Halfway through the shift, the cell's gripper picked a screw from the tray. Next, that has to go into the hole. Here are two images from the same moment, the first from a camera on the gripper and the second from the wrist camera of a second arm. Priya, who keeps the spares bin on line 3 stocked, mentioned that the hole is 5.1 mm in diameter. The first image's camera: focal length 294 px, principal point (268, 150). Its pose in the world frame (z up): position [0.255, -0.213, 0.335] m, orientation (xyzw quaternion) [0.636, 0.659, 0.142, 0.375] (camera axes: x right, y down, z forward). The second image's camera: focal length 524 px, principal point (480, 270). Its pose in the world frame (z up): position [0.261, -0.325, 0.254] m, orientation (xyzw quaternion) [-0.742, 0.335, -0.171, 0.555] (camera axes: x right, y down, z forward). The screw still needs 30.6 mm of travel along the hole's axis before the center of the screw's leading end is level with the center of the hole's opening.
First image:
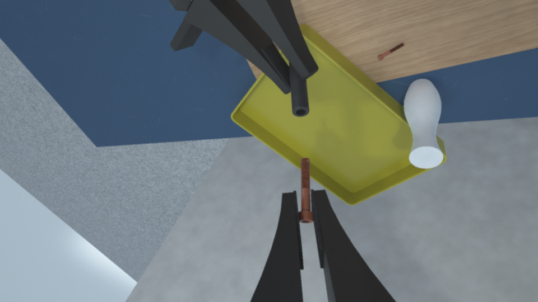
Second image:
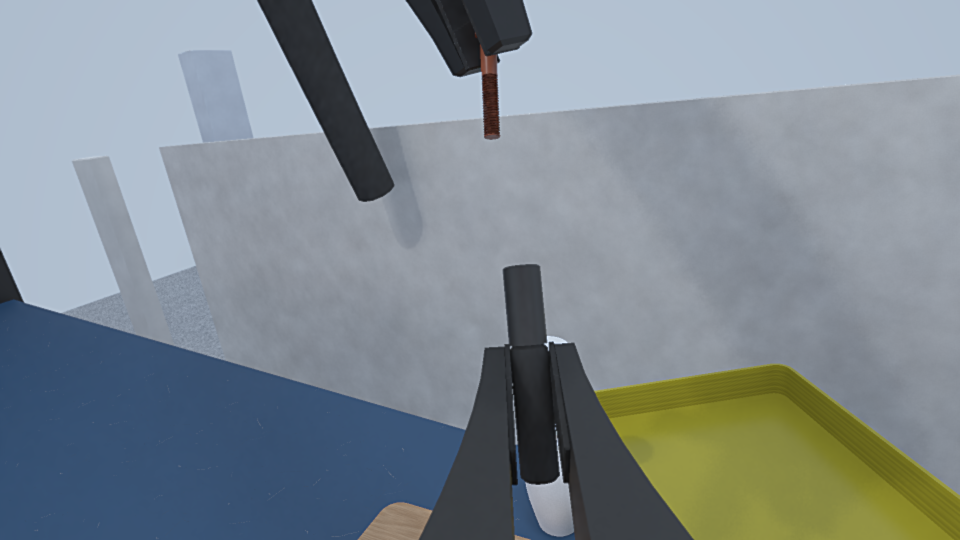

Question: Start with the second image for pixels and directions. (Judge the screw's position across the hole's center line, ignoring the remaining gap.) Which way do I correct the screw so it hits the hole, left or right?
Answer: right
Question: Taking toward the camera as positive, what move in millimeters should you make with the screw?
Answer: -4 mm
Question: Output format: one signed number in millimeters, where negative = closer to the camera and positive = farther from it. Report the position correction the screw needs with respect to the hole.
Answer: 4
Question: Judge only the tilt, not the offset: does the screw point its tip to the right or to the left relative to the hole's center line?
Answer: Left
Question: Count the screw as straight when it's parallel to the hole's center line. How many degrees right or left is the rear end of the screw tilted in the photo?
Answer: 3° right.
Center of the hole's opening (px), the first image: (300, 112)
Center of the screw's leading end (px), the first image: (305, 159)
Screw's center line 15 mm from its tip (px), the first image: (305, 190)
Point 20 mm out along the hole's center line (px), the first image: (303, 145)
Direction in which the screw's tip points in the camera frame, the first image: [0.05, -0.88, 0.48]
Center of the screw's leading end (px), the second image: (492, 137)
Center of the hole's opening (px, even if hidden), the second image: (521, 266)
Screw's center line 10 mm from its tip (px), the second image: (490, 95)
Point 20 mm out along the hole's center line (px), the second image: (513, 183)
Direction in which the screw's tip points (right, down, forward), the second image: [0.04, 1.00, -0.05]
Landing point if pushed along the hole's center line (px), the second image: (503, 266)
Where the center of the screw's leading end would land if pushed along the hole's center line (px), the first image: (300, 105)
